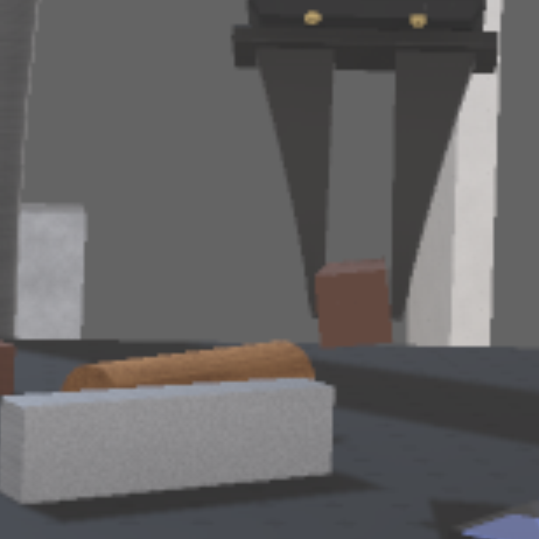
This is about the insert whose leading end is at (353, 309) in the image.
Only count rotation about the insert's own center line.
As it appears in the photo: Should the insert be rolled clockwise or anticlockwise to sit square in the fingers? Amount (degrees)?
7° clockwise

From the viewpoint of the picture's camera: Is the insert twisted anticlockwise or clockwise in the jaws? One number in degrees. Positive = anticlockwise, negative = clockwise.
7

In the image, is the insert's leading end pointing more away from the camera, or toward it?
toward
